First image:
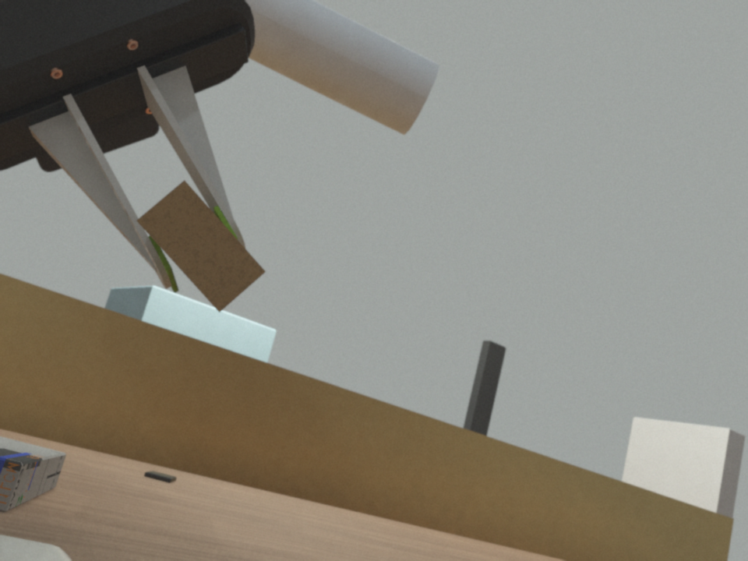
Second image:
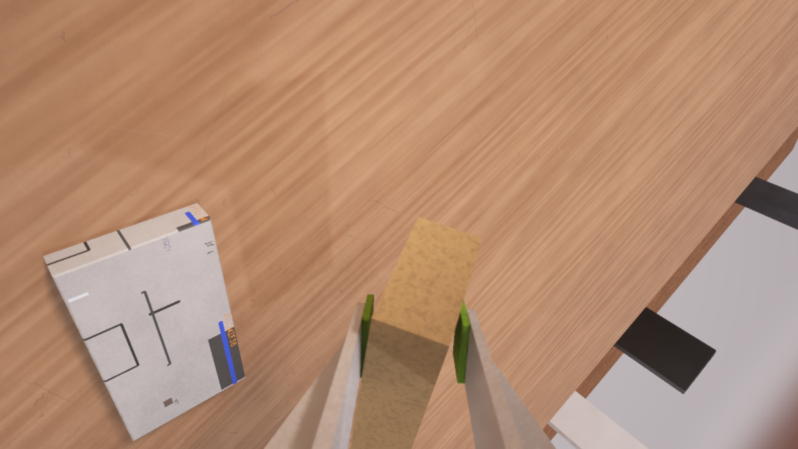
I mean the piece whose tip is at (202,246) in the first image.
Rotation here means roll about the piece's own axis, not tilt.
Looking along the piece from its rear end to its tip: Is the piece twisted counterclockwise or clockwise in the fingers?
clockwise
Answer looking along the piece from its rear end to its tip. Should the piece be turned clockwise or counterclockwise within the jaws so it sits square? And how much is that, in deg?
counterclockwise, 16°
